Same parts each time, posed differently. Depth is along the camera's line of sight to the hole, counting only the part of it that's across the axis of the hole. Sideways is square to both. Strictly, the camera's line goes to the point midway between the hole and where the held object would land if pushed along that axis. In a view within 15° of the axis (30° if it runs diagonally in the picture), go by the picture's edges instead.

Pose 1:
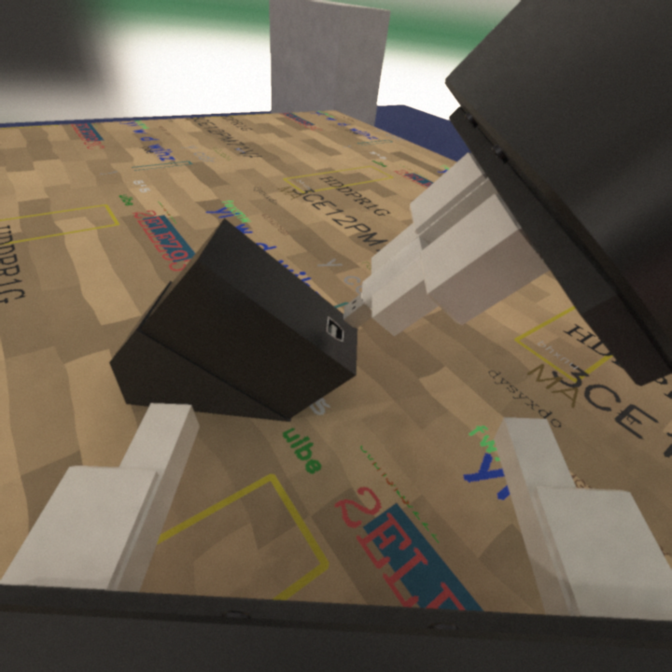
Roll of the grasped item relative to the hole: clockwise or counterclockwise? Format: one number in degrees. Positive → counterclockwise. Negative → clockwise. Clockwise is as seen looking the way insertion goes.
0
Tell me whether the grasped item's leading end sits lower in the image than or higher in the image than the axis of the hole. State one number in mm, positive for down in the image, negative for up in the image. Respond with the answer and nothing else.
0
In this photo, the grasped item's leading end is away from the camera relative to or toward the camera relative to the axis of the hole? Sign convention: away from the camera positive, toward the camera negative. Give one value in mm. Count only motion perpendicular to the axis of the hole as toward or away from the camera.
0
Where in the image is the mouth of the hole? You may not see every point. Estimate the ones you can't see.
(335, 330)

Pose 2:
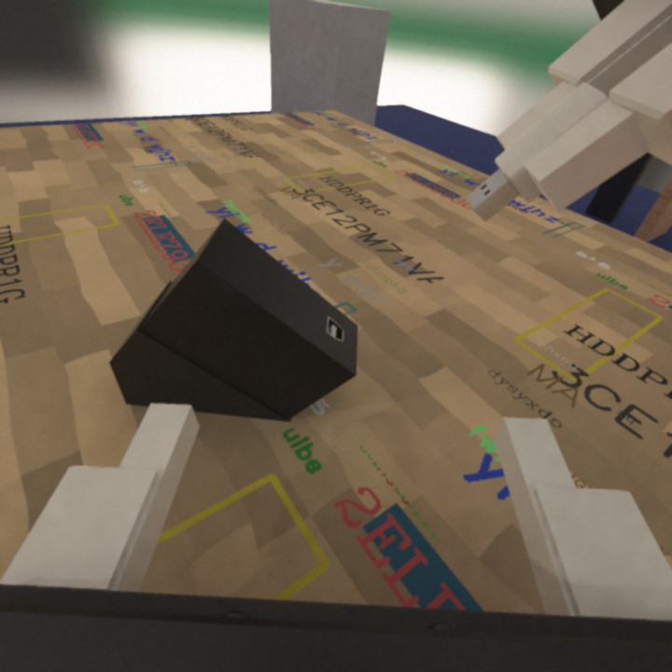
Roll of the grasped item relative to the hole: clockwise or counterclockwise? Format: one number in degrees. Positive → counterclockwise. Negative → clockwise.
7
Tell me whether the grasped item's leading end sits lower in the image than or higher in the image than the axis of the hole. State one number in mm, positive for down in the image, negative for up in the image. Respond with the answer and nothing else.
-3
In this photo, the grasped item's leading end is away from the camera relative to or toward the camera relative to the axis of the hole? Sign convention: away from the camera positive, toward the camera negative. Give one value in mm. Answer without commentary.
1
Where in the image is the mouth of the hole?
(335, 330)

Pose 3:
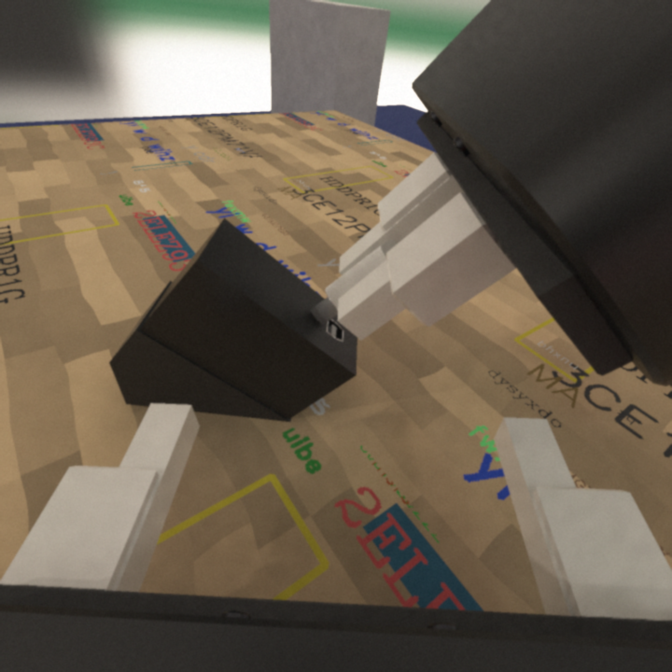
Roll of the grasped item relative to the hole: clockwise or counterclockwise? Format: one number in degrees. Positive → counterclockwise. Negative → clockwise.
-25
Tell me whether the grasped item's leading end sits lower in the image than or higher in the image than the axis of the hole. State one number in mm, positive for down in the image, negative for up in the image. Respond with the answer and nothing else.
-8
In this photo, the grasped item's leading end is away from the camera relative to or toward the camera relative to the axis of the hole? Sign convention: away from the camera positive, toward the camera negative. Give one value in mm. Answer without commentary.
-4
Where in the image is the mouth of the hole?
(335, 330)

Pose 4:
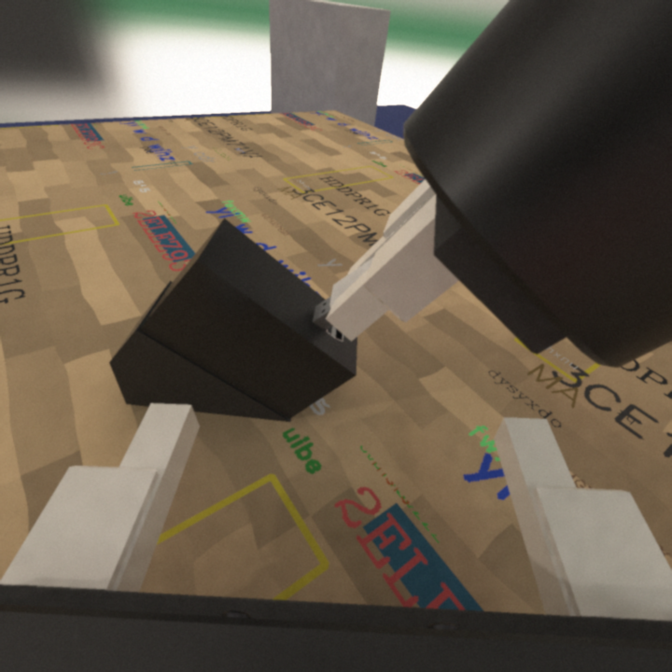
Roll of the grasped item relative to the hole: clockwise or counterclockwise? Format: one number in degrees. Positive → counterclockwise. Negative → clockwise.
5
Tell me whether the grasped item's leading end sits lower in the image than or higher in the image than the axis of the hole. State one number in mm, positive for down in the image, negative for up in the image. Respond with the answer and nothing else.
-7
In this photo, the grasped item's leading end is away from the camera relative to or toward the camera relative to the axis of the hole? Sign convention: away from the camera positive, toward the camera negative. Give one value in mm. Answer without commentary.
-5
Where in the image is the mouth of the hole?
(335, 330)

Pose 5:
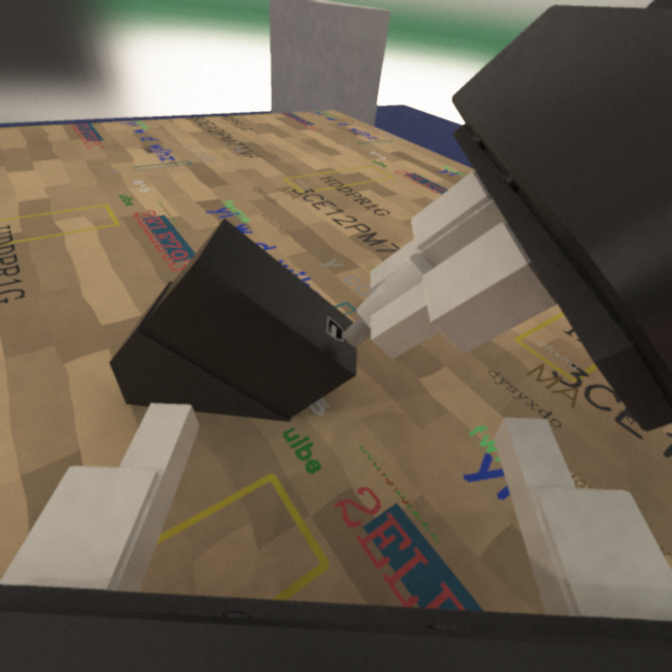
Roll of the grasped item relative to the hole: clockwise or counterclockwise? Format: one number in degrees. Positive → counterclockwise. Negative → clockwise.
-29
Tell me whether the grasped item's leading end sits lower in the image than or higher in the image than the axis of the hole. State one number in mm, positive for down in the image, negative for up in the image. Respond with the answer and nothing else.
6
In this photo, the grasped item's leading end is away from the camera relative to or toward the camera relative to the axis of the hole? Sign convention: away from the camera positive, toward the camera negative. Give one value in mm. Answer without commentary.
-4
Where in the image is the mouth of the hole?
(335, 330)

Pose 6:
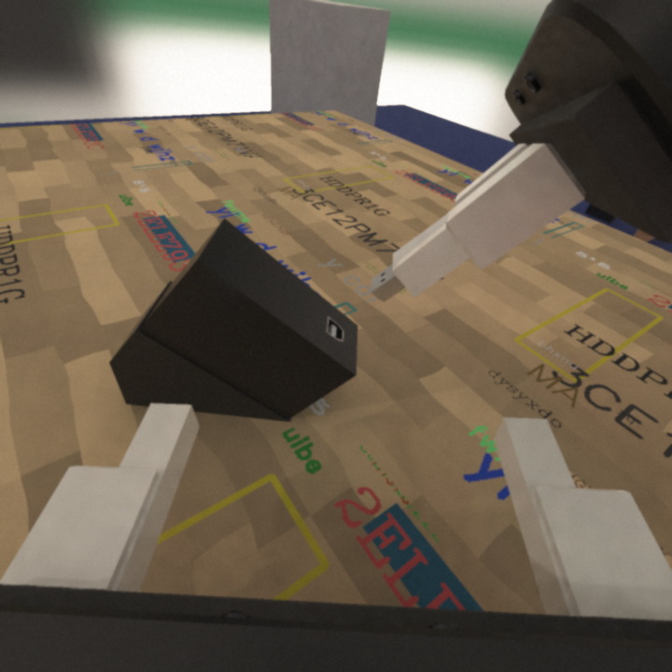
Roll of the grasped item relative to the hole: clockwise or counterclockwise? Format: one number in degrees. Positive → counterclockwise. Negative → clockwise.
2
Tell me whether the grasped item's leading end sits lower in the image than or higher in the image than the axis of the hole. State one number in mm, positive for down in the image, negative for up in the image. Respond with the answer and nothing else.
-2
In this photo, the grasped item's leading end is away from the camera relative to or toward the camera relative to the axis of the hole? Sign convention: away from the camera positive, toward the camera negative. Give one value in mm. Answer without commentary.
4
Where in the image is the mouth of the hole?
(335, 330)
